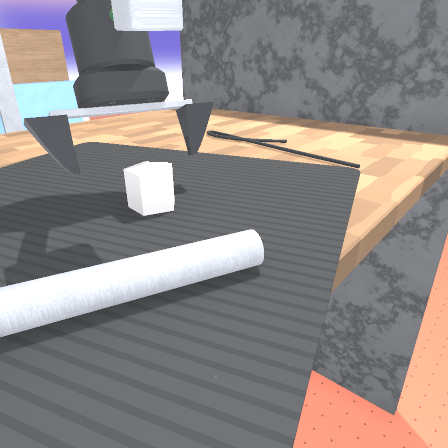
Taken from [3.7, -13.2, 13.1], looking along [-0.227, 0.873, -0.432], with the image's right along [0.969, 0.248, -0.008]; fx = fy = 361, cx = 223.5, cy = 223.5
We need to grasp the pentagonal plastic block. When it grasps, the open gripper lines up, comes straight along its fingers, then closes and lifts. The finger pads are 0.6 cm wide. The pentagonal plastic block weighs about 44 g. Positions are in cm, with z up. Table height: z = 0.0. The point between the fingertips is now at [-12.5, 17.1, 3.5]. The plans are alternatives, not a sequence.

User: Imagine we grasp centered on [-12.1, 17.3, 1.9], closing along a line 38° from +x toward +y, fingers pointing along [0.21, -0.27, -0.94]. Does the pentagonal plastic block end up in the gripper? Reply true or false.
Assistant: false

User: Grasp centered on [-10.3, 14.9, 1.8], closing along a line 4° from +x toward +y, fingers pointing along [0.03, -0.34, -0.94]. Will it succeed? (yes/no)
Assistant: yes

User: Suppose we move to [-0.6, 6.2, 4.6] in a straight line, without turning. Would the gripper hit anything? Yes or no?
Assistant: No

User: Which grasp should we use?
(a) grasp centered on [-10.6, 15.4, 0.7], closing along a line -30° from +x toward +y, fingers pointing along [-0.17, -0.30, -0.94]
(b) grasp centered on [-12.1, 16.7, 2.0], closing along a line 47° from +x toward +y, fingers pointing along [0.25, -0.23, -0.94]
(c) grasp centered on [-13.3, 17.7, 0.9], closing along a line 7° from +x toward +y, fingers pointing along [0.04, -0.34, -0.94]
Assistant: (a)

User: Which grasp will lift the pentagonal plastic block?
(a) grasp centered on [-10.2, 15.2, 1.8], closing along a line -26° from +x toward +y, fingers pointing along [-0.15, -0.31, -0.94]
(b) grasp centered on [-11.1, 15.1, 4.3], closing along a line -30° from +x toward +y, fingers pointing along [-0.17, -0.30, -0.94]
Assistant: (a)

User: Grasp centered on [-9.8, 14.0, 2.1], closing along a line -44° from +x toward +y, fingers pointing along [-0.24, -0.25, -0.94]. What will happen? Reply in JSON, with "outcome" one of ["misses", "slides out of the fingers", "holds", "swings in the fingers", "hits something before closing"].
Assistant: {"outcome": "holds"}

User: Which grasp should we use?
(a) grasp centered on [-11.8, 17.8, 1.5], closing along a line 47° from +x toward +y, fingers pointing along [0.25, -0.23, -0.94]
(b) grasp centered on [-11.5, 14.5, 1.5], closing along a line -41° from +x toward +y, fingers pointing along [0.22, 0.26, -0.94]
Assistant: (b)

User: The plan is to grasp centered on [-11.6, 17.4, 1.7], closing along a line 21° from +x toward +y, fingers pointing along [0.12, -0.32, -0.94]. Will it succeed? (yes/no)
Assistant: no

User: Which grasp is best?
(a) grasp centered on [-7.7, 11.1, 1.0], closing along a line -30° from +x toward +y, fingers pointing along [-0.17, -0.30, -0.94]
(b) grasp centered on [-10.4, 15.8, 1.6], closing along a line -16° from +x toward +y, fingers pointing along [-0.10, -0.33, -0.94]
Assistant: (b)
